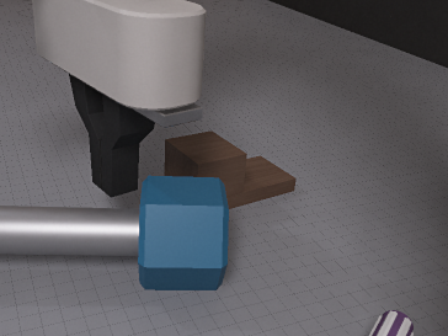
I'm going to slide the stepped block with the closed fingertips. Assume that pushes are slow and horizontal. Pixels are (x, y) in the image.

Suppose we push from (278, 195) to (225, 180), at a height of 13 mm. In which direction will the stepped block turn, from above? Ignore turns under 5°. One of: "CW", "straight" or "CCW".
CW
